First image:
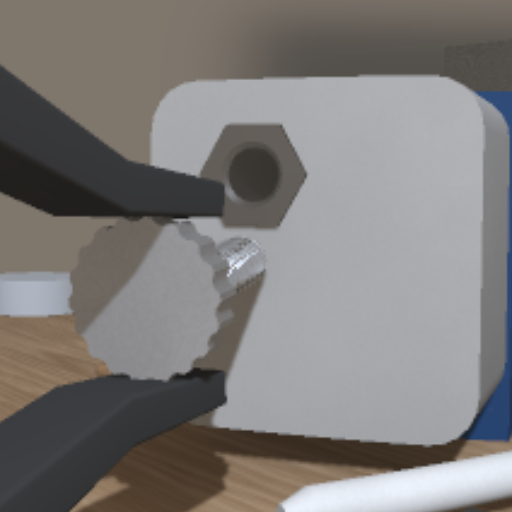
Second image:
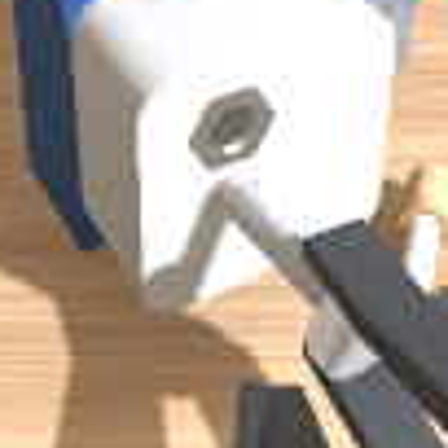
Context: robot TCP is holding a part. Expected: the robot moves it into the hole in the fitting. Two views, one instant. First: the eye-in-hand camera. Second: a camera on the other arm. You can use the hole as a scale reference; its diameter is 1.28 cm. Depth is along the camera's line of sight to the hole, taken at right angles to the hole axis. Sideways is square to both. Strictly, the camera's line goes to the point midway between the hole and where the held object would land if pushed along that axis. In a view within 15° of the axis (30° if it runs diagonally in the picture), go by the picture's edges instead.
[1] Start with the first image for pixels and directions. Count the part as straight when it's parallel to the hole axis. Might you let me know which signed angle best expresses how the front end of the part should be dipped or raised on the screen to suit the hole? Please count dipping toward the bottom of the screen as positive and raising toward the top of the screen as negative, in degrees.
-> +3°
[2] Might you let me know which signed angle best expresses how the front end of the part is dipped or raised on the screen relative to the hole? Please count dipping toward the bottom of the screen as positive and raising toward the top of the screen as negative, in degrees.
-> -3°
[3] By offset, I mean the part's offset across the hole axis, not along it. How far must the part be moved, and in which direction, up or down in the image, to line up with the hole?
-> 19.9 mm up
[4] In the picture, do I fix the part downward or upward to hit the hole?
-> Fix it upward in the picture.
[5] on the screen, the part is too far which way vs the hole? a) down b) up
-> a
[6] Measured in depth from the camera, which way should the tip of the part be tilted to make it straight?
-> Toward the camera
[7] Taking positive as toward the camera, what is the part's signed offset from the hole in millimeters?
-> -2.4 mm
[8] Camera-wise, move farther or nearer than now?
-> Nearer
